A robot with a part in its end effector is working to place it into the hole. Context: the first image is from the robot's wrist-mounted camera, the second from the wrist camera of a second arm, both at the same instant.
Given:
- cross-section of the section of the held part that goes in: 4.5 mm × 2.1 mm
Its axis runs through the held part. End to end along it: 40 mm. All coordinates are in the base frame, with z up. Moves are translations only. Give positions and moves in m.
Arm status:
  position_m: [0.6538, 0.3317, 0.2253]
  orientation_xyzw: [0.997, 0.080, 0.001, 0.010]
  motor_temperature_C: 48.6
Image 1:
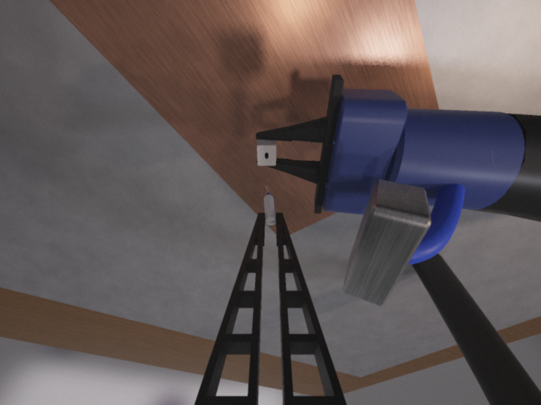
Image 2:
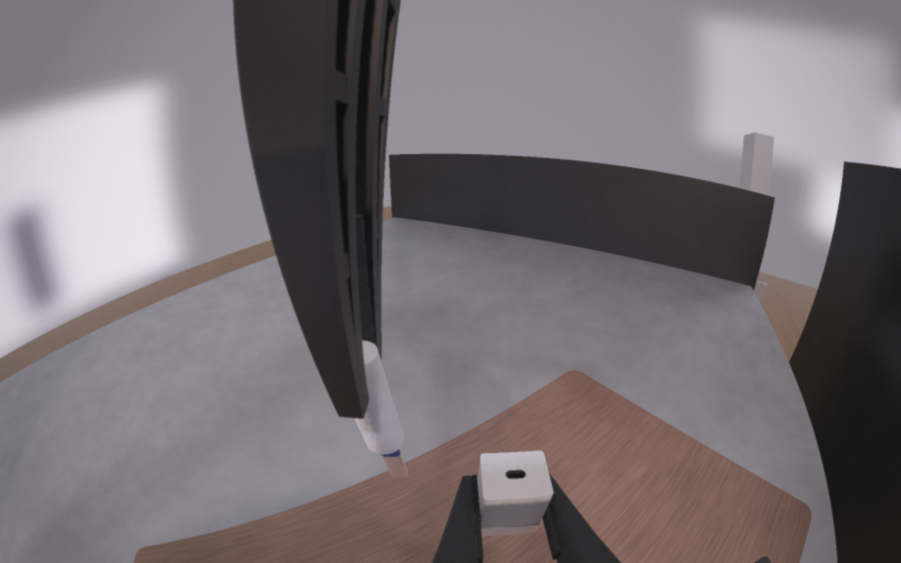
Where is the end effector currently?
[0.6538, 0.3317, 0.2253]
